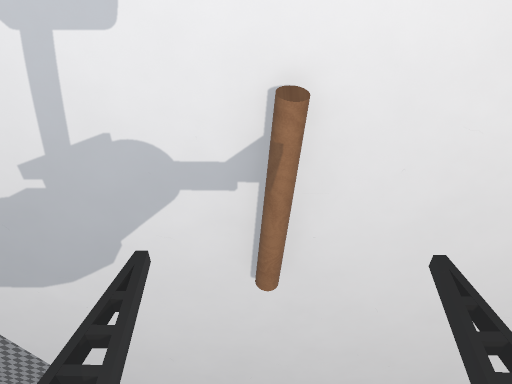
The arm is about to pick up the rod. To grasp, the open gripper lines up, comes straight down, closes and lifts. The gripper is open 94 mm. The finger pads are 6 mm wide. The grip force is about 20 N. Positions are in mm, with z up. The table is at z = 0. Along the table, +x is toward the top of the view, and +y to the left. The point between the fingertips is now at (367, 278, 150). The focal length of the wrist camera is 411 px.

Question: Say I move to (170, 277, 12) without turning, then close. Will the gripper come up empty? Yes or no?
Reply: No

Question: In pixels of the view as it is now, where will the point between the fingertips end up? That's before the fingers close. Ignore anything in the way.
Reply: (271, 282)
